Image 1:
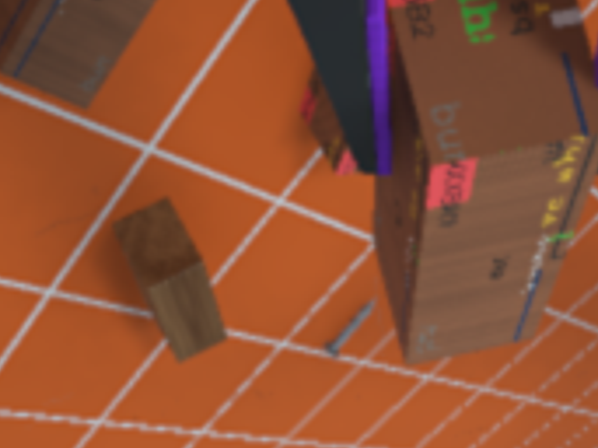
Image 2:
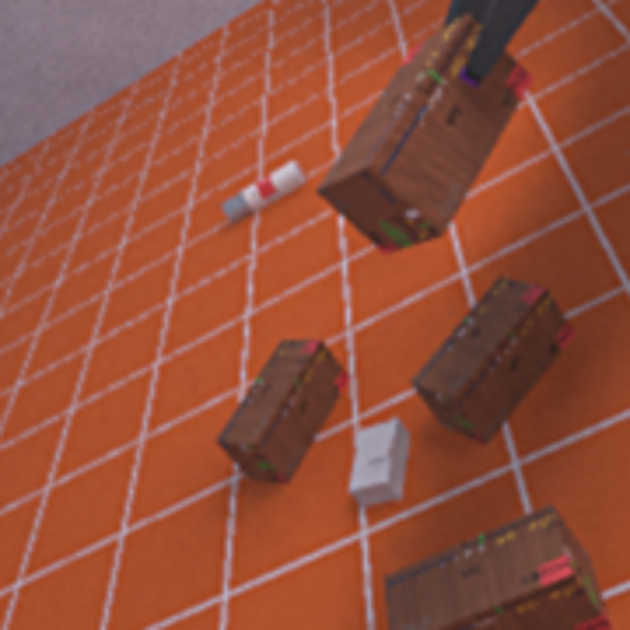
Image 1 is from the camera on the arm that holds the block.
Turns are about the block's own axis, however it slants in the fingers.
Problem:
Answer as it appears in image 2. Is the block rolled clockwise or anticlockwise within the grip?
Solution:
clockwise
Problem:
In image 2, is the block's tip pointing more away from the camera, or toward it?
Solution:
toward
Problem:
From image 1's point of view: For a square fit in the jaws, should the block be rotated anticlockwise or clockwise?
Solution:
clockwise
